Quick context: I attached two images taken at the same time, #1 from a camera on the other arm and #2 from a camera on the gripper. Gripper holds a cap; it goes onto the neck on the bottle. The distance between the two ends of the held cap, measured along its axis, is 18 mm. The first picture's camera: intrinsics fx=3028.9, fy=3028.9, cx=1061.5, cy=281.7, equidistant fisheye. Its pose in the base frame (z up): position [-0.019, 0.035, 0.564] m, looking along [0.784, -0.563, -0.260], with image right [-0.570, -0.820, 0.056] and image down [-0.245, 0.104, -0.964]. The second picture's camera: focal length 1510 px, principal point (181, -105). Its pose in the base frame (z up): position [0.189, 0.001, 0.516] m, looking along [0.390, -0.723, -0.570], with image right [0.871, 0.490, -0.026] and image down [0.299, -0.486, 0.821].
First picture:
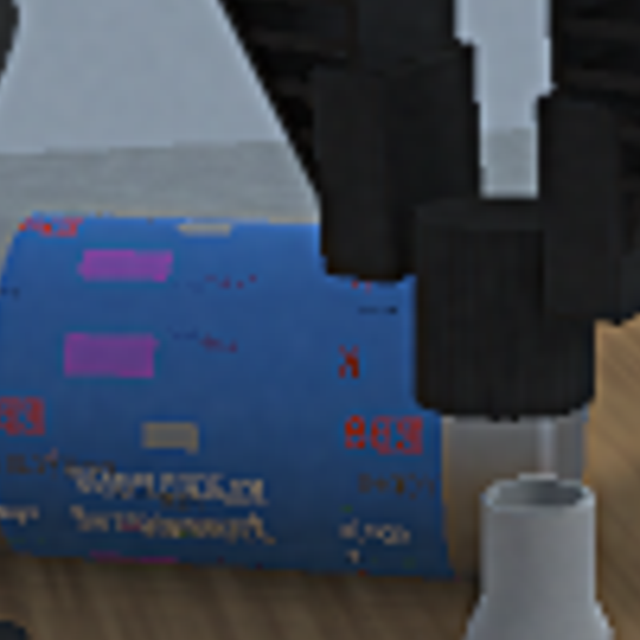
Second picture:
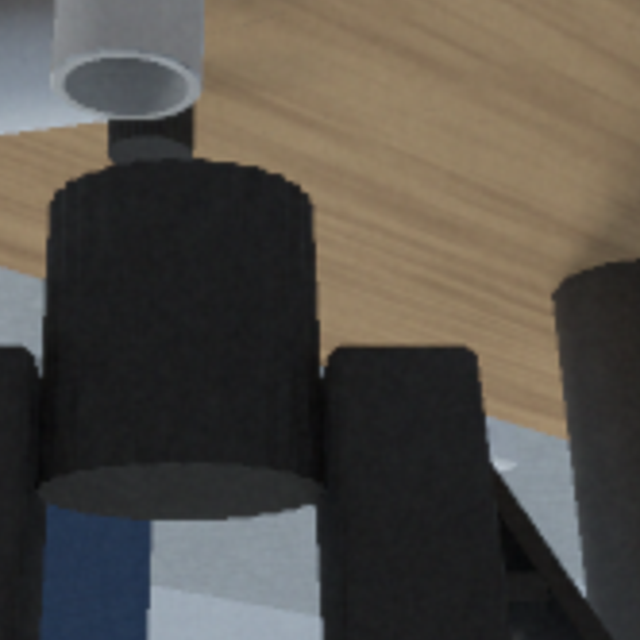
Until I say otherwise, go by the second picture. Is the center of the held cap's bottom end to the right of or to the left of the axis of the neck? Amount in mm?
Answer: 4 mm right
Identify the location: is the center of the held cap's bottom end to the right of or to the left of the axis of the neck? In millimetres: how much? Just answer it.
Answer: 4 mm right
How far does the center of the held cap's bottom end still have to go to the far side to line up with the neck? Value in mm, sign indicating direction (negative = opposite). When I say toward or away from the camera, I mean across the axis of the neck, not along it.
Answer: 0
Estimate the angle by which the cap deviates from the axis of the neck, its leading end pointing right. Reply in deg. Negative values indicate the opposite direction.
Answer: -2
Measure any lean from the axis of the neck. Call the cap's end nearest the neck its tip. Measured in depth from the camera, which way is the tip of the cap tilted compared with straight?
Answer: Toward the camera
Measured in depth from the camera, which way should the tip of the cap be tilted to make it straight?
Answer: Away from the camera
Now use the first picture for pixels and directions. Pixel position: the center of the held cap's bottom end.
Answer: (502, 397)
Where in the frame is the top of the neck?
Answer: (538, 494)
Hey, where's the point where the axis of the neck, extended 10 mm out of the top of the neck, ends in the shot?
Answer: (539, 395)
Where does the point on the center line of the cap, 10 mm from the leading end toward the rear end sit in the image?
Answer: (503, 295)
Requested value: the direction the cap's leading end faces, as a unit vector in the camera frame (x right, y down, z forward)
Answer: [-0.05, 0.98, 0.21]
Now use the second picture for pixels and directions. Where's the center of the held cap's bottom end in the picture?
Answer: (181, 209)
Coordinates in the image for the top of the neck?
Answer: (126, 87)
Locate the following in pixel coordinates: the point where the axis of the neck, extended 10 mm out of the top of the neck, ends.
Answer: (118, 221)
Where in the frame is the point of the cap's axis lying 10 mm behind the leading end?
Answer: (181, 360)
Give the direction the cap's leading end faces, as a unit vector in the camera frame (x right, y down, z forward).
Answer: [0.00, -0.85, 0.53]
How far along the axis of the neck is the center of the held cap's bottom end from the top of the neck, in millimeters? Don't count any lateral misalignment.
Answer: 9 mm
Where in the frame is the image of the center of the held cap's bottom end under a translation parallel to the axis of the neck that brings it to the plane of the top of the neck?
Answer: (184, 87)
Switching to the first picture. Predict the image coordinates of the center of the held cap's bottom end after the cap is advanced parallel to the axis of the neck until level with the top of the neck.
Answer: (502, 487)
